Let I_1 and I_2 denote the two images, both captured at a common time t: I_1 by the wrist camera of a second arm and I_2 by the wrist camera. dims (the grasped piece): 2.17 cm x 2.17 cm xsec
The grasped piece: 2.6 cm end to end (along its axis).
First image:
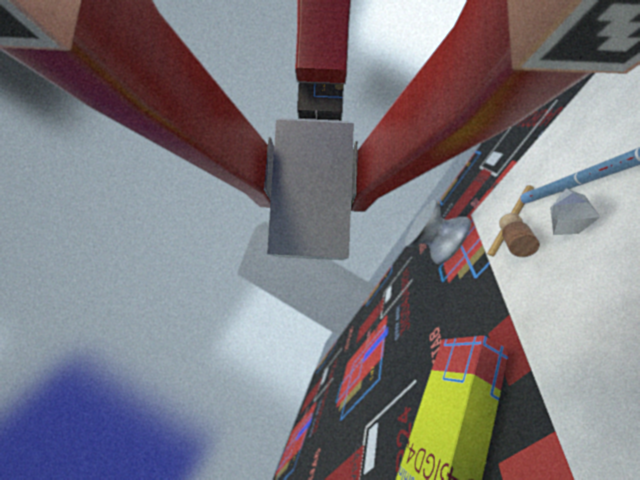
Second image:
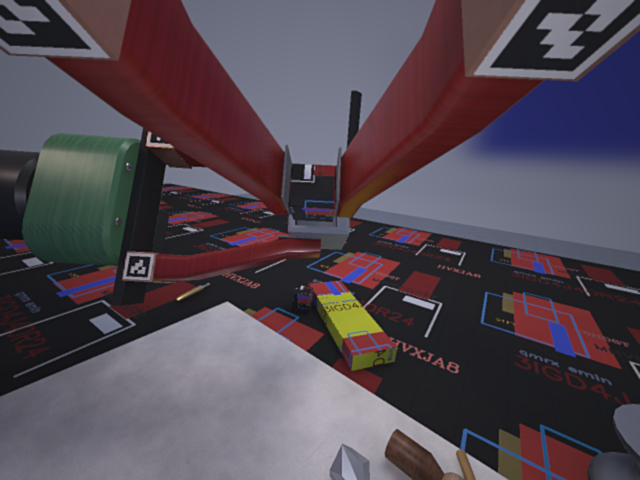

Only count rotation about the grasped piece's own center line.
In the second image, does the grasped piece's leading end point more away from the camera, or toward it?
Away
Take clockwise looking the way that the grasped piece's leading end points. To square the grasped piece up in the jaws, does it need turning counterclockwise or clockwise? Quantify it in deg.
0 degrees
